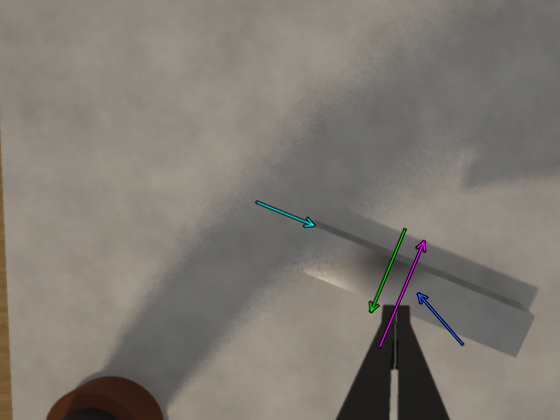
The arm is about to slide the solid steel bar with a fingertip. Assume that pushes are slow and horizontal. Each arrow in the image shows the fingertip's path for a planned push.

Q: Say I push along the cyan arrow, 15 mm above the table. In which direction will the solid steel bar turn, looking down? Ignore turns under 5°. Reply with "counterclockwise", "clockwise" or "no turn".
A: no turn
